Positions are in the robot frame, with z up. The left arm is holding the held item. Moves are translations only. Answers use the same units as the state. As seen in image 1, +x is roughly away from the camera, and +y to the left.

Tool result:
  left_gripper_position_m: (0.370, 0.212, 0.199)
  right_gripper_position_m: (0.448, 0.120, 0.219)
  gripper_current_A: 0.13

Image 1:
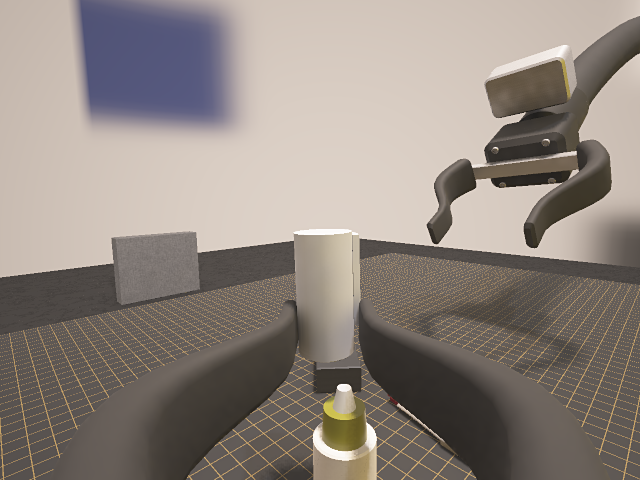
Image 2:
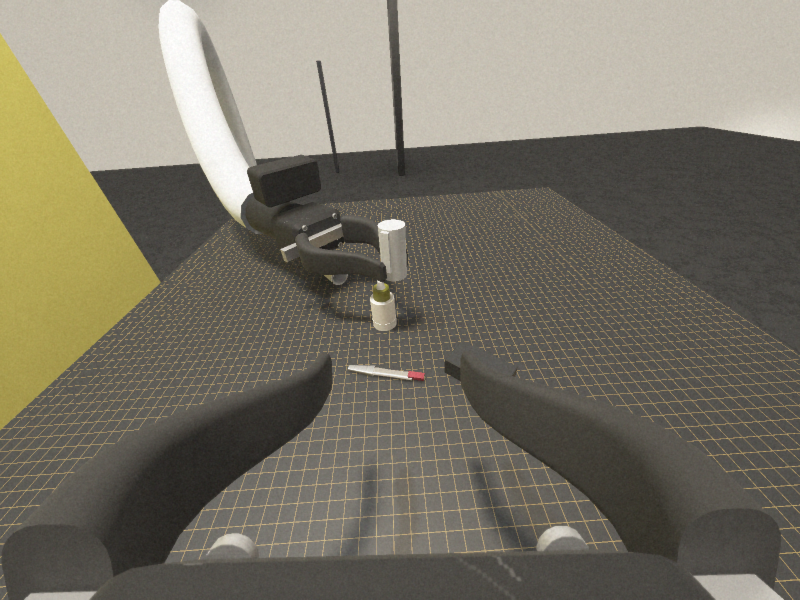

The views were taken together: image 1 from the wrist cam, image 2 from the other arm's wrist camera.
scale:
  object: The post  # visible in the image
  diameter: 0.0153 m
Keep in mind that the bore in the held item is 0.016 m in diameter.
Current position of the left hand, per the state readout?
(0.370, 0.212, 0.199)
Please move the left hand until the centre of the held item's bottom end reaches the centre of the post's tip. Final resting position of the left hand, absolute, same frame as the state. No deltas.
(0.358, 0.207, 0.191)
